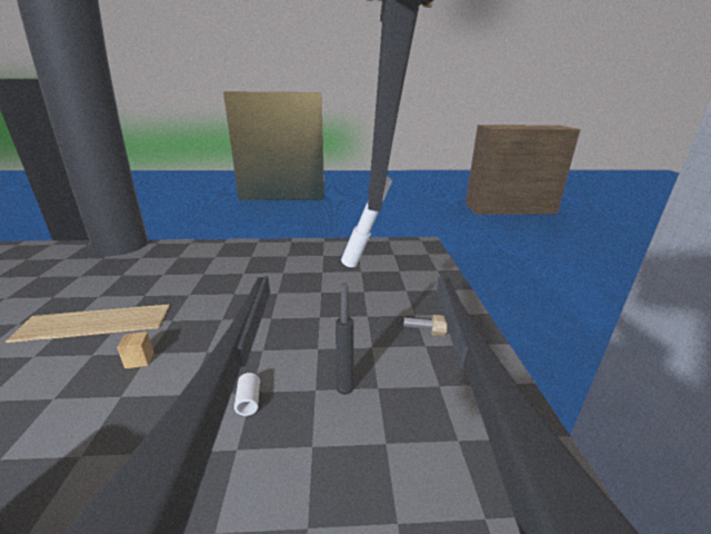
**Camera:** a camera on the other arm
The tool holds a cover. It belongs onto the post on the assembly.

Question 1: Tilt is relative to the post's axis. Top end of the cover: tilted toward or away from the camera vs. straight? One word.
toward
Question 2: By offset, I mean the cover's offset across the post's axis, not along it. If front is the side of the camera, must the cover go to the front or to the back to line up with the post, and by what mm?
To the front, 6.9 mm.
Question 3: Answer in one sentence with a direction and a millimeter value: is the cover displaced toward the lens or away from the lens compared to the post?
It is displaced 6.9 mm away from the lens.
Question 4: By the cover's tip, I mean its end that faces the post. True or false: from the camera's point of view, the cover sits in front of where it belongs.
False
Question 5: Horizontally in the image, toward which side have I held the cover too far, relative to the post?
The right.
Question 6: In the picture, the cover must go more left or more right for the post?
More left
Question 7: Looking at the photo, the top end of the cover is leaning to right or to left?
right
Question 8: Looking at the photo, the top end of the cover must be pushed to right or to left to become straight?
left
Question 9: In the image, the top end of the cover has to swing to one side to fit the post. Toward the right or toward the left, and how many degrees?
Toward the left, 20°
